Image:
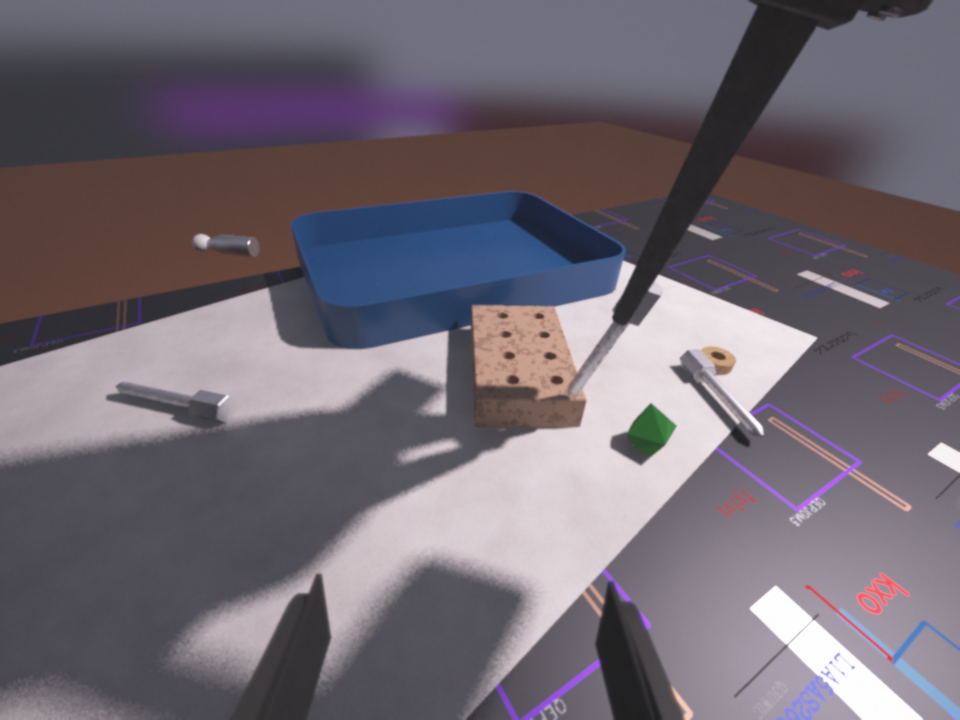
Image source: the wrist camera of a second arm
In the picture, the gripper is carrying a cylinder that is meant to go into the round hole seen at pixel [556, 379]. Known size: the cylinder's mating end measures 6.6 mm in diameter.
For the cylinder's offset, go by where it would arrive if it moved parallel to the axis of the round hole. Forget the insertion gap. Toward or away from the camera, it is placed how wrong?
Too much toward the camera

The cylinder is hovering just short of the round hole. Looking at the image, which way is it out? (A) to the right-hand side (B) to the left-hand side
A

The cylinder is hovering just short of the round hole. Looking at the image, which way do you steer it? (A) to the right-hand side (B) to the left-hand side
B

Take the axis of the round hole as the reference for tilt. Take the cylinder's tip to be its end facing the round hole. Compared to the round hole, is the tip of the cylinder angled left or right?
Left.
